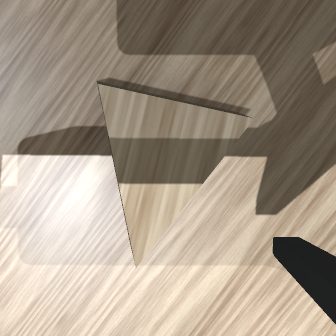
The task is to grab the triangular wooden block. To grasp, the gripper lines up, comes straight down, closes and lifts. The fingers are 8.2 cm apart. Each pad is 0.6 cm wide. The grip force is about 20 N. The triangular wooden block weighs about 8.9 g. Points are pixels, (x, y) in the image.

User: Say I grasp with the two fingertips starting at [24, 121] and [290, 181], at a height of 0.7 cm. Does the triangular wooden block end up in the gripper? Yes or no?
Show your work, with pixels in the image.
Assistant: Way in: clear.
The fingers overlap it by 0.6 cm from their tips.
Width at the pads: 3.2 cm
Once gripped, the pads press on it about 25° from head-on.
Weight: about 8.9 g
Center of mass: [158, 152], 0.0 cm horizontally from the middle of where it's gripped
The pads can hold that.
Answer: Yes
